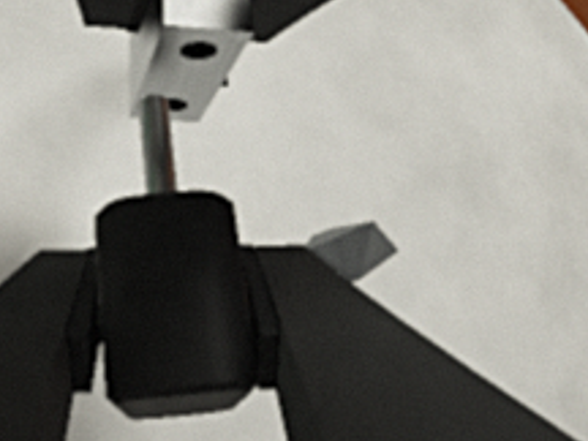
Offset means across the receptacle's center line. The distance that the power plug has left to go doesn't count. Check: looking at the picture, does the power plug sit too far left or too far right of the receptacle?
Too far left

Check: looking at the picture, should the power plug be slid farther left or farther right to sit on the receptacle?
Farther right

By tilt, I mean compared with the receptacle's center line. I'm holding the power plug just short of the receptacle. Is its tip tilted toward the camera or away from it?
Away from the camera.

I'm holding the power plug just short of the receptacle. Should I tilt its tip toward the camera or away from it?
Toward the camera.

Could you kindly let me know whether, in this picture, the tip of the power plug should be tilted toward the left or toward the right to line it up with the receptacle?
The tip should be tilted toward the right.

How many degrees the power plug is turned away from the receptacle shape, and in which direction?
12.3° counterclockwise
